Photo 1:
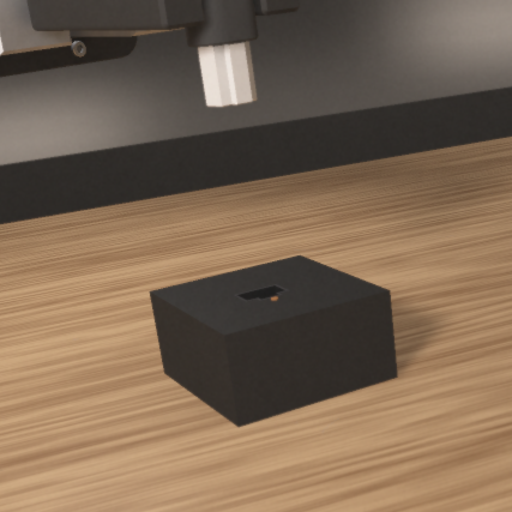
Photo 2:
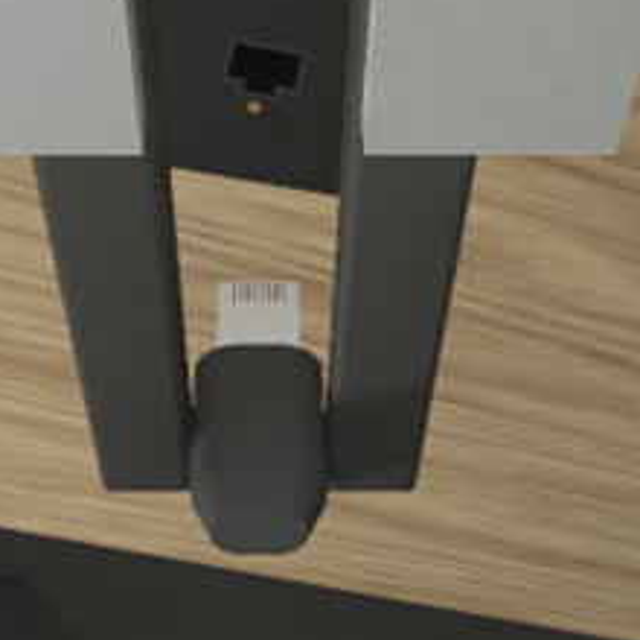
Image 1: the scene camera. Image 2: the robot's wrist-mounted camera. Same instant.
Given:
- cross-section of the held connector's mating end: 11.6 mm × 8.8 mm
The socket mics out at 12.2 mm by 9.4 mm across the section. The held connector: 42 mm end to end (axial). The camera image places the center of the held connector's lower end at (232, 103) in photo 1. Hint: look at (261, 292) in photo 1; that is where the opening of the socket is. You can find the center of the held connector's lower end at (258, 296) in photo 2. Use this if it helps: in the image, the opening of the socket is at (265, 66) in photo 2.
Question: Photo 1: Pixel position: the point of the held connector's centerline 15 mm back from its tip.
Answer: (223, 43)
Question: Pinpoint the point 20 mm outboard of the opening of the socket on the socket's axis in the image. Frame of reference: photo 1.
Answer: (251, 223)
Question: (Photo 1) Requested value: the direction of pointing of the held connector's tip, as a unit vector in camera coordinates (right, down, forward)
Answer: [0.10, 0.91, 0.39]
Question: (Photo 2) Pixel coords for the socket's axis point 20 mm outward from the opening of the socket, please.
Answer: (265, 146)
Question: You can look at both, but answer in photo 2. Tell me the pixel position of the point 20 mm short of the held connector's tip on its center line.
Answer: (258, 402)
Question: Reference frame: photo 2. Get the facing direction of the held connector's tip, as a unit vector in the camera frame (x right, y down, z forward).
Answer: [-0.01, -0.83, 0.56]
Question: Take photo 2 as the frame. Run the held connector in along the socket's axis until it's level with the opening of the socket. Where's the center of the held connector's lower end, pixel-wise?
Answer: (259, 66)
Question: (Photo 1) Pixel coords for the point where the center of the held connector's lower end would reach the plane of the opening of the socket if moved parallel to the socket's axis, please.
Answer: (258, 293)
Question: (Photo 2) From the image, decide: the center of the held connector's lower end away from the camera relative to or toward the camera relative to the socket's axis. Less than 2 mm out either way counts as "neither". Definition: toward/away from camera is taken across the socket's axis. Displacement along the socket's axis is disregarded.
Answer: neither
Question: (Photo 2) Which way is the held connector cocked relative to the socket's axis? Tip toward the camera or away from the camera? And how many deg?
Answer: 1° away
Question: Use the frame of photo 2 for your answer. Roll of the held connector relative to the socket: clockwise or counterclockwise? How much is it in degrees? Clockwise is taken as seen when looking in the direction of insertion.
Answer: 13° counterclockwise
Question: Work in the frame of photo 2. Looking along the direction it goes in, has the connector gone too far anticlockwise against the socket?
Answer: Yes
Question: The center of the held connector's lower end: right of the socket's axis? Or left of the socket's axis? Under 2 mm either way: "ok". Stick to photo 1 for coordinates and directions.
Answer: ok
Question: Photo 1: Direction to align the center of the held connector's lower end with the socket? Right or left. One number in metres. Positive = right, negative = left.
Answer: 0.001
